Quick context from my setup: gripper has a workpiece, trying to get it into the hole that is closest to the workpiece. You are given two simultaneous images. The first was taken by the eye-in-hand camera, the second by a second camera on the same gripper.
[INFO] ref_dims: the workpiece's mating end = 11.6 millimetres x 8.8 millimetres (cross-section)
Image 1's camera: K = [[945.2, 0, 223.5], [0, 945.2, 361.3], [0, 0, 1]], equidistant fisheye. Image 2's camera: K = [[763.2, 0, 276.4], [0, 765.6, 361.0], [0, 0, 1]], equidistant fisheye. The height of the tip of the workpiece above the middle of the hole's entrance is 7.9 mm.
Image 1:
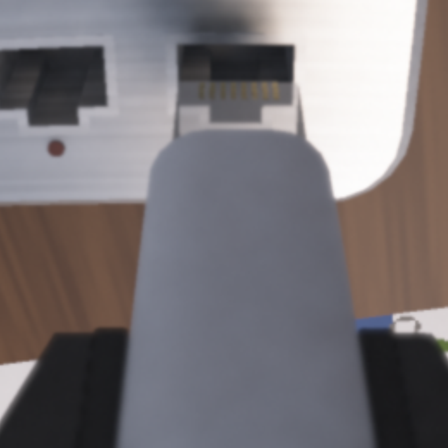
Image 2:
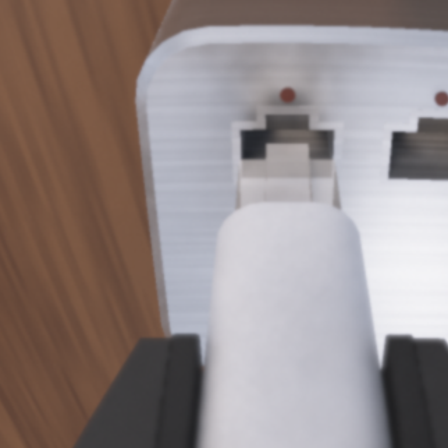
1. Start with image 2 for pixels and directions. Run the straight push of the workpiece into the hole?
Yes. It's lined up and straight, so push it straight in.
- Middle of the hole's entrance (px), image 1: x=235, y=75
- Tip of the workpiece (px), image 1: x=238, y=110
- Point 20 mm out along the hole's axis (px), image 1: x=238, y=173
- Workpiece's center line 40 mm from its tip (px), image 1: x=244, y=401
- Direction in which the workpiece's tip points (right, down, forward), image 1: [0.00, -0.68, 0.73]
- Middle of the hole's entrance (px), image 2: x=287, y=153
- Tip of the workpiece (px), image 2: x=286, y=182
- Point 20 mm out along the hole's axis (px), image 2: x=289, y=236
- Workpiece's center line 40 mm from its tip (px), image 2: x=292, y=423
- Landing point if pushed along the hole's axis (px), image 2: x=286, y=152
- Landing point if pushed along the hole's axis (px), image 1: x=237, y=76

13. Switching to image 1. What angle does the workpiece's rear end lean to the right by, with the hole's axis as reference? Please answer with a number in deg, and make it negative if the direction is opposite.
0
